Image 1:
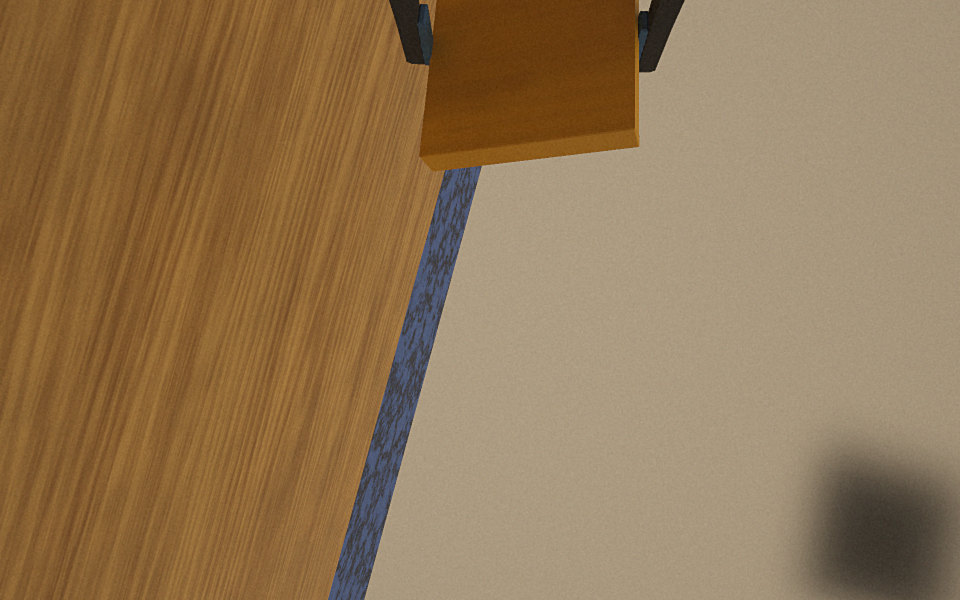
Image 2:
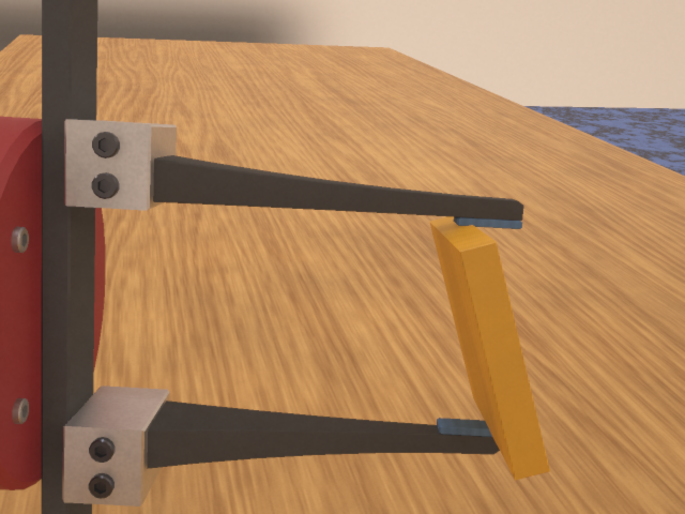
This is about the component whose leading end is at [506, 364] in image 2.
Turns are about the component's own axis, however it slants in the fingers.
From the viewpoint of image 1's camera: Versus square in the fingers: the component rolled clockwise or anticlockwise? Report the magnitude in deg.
Anticlockwise, 18°
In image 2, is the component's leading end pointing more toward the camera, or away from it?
Toward
